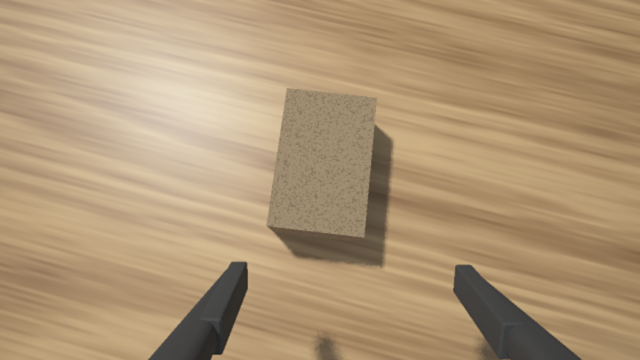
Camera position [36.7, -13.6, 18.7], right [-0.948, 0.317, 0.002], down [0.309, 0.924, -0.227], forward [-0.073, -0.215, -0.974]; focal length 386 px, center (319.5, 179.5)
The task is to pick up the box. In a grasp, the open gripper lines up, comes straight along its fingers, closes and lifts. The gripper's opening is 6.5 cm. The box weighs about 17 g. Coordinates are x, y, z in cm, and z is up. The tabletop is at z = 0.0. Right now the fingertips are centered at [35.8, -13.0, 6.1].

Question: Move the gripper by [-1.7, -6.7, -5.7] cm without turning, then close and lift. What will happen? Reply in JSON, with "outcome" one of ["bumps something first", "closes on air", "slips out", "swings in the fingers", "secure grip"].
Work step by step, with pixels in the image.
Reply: Open fingertips: [264, 132] and [394, 134]
Their height above the table: 0.4 cm
Way in: clear.
The fingers overlap it by 2.6 cm from their tips.
Width at the pads: 4.2 cm
Once gripped, the pads press on it about 5° from head-on.
Weight: about 17 g
Center of mass: [323, 167]
The pads can hold that.
Answer: {"outcome": "secure grip"}

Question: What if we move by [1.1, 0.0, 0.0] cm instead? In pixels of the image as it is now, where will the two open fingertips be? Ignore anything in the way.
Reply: [213, 286] and [420, 289]

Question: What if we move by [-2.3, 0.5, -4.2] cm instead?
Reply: [320, 266] and [474, 269]

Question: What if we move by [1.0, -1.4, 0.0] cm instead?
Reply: [204, 242] and [406, 244]

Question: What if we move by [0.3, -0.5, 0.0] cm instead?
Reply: [234, 263] and [438, 266]

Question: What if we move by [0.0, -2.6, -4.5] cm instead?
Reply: [250, 217] and [396, 219]

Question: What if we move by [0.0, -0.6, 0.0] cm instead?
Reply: [243, 258] and [446, 261]

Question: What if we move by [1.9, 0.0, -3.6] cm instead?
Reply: [219, 289] and [380, 291]
